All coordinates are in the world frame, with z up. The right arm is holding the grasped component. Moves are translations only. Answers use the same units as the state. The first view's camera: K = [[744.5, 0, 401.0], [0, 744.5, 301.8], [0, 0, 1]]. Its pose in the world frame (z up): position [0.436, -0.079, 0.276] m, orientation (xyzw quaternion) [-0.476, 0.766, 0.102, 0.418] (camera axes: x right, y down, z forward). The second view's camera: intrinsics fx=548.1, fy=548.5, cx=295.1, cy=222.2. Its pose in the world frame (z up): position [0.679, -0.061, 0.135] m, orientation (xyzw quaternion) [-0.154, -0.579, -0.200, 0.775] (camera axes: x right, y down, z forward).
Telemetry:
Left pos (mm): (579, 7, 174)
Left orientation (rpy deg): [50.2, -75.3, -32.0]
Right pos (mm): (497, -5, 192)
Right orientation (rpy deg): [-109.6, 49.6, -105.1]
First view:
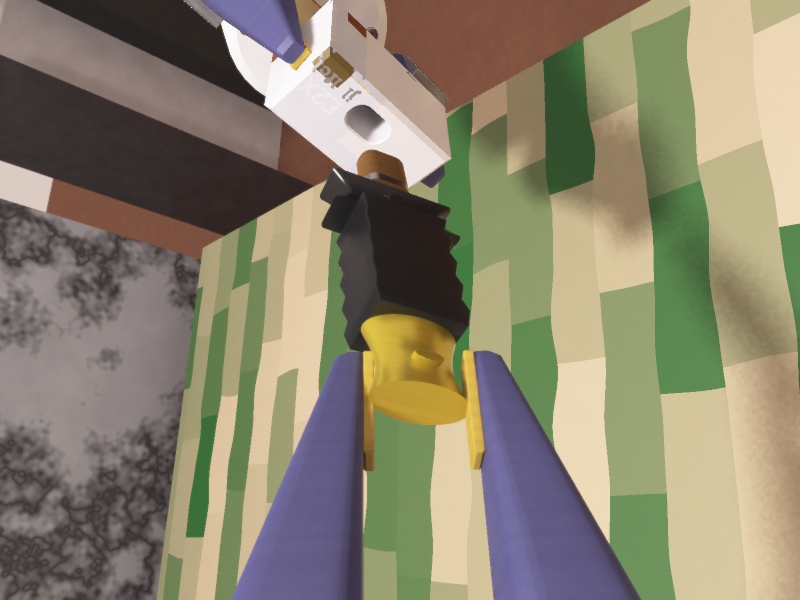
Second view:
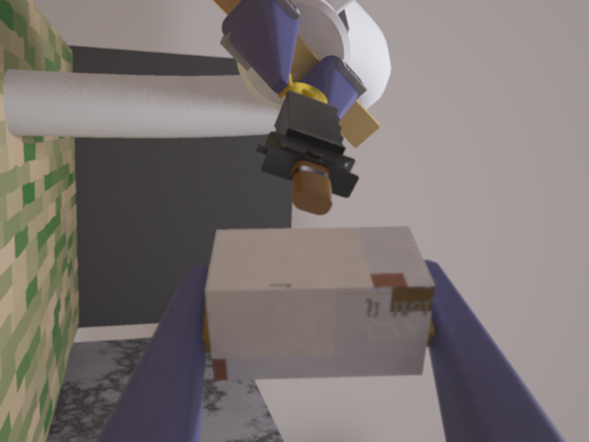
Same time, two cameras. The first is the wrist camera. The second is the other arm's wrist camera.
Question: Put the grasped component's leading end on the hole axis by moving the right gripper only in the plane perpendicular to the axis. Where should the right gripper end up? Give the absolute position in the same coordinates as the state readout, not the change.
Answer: (497, -1, 192)
